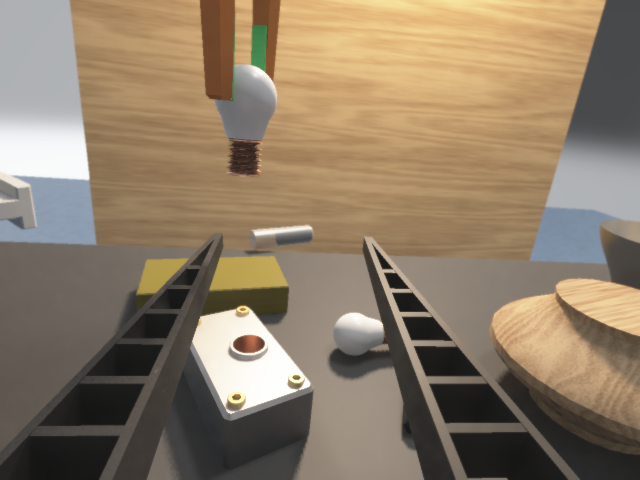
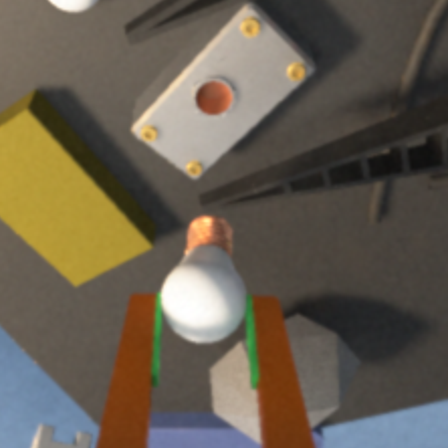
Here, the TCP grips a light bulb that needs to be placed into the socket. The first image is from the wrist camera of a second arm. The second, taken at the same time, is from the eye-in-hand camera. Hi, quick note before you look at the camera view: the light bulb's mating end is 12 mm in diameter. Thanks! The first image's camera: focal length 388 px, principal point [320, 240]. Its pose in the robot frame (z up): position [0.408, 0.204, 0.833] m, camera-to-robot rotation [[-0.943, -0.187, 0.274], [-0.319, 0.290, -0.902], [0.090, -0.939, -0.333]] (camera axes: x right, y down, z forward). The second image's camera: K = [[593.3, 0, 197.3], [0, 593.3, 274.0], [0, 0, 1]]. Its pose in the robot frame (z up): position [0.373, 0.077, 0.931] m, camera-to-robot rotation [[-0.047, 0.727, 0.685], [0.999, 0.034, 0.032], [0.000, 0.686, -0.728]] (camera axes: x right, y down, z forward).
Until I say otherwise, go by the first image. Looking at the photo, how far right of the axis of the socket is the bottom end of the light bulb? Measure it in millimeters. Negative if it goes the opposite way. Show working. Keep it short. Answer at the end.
Leading end at [243, 174], socket at [249, 343]
Gap along the axis ≈ 66.0 mm
Pushed straight in, it lands at [239, 338]
Its miss has a component of 9.7 px left
Scale that way ≈ 2.56 px/mm
Offset = 9.7 / 2.56 = 3.8 mm
So: -3.8
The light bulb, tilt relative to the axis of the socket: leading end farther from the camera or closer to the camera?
Closer
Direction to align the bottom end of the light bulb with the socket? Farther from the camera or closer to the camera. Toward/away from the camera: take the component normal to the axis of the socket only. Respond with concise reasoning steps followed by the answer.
The first image: leading end at [243, 174], socket at [249, 343]
The second image: leading end at [210, 231], socket at [213, 98]
Let g be the gap along the axis, d the offset away from the first image's camera, and s the offset to the right in the first image
s ≈ -3.8 mm
In the first image it looks 56.4 mm out along the axis: 0.82 g + 0.57 d + 0.01 s = 56.4
In the second image it looks -2.2 mm across the axis (right is positive): -0.93 d - 0.38 s = -2.2
Solving: g = 66.1 mm, d = 3.9 mm
So: Closer
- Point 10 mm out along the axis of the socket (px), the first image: [249, 321]
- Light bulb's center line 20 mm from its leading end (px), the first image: [245, 114]
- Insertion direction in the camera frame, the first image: [-0.09, 0.94, 0.33]
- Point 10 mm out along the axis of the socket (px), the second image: [214, 112]
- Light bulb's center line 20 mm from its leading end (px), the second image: [205, 284]
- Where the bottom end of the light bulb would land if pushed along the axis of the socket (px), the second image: [207, 112]
